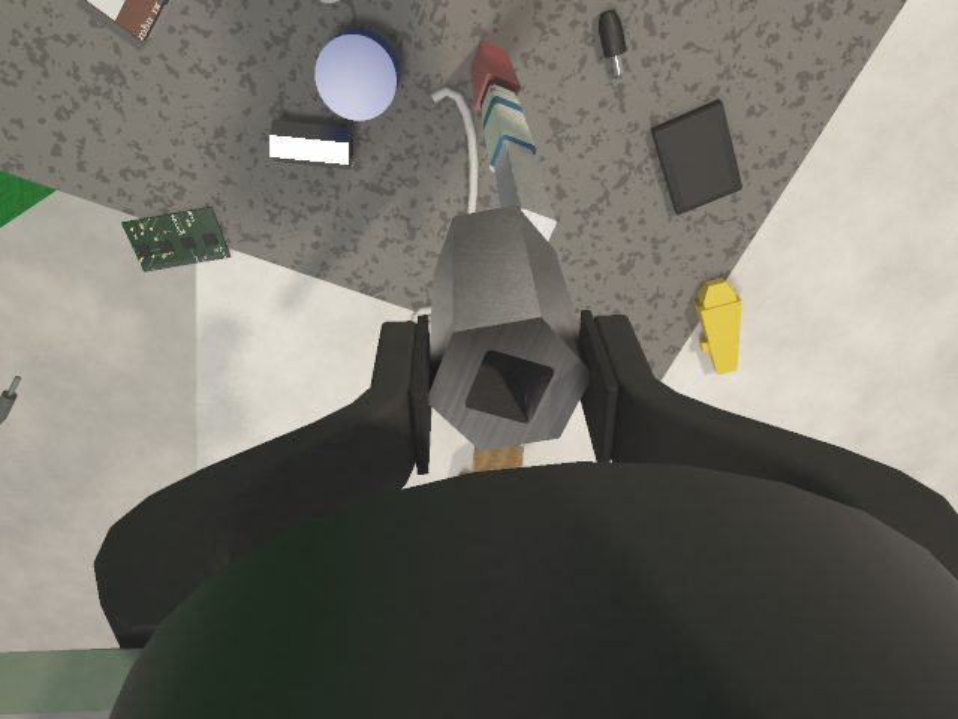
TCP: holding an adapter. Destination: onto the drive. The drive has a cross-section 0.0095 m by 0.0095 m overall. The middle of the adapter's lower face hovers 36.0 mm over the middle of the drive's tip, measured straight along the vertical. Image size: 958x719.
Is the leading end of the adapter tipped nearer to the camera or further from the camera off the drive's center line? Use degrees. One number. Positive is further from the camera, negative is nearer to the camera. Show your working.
Leading end at [494, 260]
30 mm back along its center line: [503, 340]
If it were straight, that would be at [503, 340]
The difference has a component of 0.0 px nearer to the camera
At about 5.69 px/mm, that's 0.0 / 5.69 = 0.0 mm
Its rear end leans asin(0.0 / 30) = 0° that way
Answer: 0
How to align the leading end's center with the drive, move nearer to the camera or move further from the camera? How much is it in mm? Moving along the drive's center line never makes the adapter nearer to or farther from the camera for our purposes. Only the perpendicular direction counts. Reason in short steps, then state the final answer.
Leading end at [494, 260], drive at [531, 232]
Gap along the axis ≈ 36.0 mm
Pushed straight on, it lands at [486, 197]
Its miss has a component of 43.2 px nearer to the camera
Scale that way ≈ 4.07 px/mm
Offset = 43.2 / 4.07 = 10.6 mm
Answer: Further, 10.6 mm
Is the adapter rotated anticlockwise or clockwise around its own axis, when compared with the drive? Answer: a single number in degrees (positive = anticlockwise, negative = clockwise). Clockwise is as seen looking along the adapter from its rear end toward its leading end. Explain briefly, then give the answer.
Across its leading end, its midline runs from [443, 244] to [543, 276]
Matched to the drive, that would run from [443, 243] to [542, 277]
So it's rolled about 1° anticlockwise
Answer: 1
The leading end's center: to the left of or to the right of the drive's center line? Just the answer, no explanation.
Left
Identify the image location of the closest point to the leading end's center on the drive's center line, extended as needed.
[548, 301]
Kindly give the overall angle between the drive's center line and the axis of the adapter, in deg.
0°
